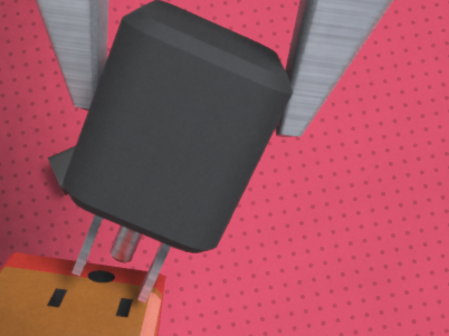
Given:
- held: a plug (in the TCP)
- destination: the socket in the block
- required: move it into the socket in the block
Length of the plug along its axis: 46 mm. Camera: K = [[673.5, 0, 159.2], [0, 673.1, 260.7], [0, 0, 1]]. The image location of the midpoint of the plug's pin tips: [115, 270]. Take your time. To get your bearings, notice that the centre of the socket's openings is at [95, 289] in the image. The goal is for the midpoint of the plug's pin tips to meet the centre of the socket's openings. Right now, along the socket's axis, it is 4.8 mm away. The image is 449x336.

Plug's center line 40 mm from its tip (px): [199, 71]
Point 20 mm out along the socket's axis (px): [103, 192]
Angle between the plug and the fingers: 22.2 deg
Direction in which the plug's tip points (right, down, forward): [-0.38, 0.83, 0.41]
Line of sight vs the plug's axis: 63.3 deg
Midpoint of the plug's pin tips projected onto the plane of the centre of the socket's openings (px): [113, 292]
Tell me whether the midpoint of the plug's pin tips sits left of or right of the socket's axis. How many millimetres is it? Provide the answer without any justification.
Right, 3.4 mm
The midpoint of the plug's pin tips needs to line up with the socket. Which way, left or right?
Left
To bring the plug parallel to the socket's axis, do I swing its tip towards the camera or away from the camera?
Towards
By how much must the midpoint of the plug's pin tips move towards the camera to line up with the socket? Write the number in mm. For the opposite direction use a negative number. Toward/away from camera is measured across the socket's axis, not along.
-0.3
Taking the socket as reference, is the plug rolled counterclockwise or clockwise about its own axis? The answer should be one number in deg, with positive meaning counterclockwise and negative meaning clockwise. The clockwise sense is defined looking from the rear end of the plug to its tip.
0.0
